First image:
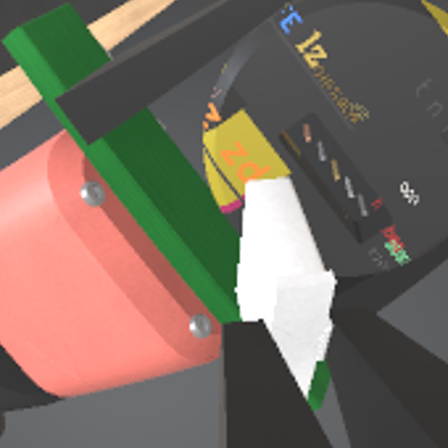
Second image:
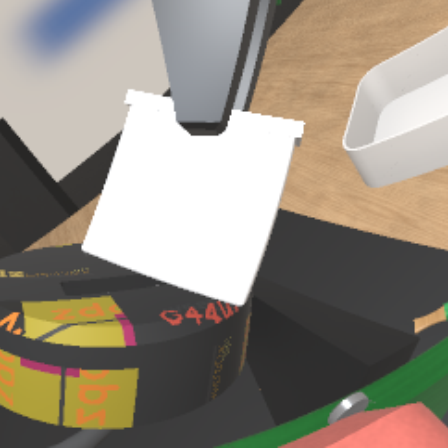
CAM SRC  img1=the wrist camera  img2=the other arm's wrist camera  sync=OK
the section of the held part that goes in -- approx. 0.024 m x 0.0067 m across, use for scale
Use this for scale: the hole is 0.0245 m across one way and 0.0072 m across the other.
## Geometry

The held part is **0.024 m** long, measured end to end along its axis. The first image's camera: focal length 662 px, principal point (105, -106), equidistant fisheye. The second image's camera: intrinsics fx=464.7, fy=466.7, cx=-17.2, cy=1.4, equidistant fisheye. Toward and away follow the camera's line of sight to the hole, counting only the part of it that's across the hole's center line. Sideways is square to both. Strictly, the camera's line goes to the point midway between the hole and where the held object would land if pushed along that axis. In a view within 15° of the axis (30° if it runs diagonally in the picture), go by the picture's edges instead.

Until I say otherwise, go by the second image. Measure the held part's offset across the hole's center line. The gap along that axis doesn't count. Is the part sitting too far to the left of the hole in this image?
No
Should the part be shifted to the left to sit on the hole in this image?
Yes
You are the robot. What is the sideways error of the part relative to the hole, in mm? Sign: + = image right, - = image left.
+4 mm
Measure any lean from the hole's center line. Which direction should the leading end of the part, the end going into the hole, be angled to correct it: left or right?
right
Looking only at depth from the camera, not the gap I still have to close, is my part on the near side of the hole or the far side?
It's on the near side.
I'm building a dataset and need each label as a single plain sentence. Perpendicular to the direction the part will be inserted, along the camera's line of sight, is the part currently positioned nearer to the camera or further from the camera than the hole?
It is positioned nearer to the camera.
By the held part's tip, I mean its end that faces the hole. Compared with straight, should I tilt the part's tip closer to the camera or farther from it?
Farther from the camera.
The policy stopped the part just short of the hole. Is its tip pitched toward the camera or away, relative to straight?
Its tip is pitched toward the camera.
